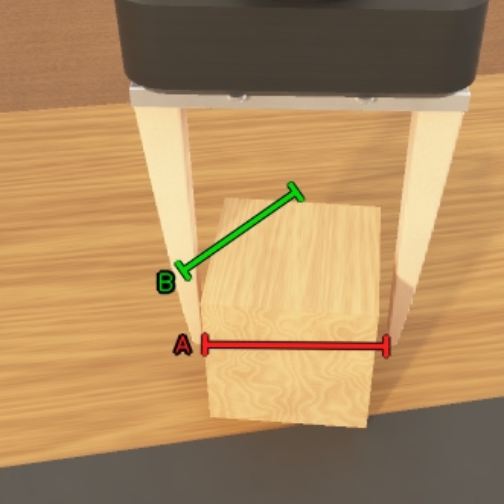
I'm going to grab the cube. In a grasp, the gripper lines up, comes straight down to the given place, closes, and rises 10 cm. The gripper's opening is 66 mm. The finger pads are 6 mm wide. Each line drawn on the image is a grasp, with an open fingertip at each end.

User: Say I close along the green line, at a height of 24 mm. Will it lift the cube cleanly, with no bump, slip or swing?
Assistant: No
